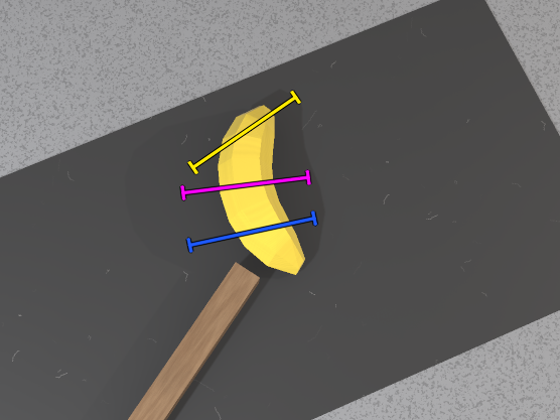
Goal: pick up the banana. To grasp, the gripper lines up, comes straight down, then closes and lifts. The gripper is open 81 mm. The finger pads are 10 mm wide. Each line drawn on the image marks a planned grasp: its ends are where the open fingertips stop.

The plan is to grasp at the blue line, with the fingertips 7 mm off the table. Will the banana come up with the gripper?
Yes
